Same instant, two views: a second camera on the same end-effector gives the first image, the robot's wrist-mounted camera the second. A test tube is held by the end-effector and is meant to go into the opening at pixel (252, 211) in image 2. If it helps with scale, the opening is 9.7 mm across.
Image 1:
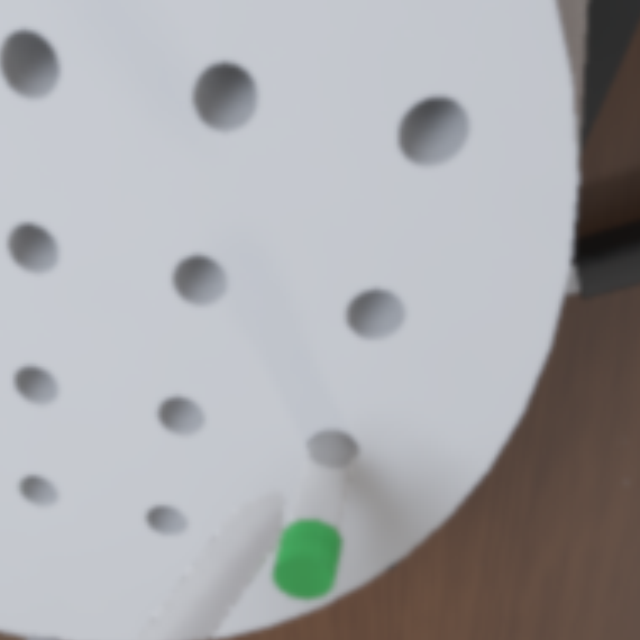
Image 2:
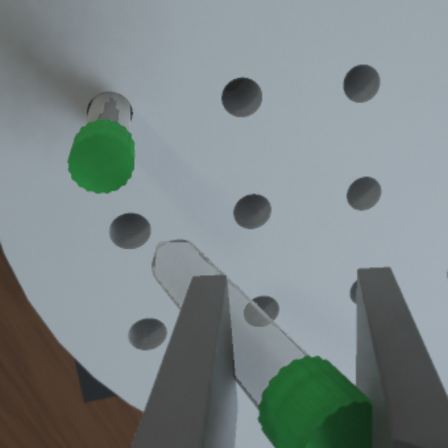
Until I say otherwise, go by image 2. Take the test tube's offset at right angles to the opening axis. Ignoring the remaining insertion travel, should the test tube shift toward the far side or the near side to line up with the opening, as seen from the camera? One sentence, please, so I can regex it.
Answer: It should shift toward the far side.

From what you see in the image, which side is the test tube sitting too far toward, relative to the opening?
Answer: The left

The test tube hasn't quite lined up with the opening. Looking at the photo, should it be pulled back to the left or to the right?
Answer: It should be pulled back to the right.

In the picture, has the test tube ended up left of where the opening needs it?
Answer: Yes

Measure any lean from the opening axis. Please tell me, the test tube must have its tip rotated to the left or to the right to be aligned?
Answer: To the right.
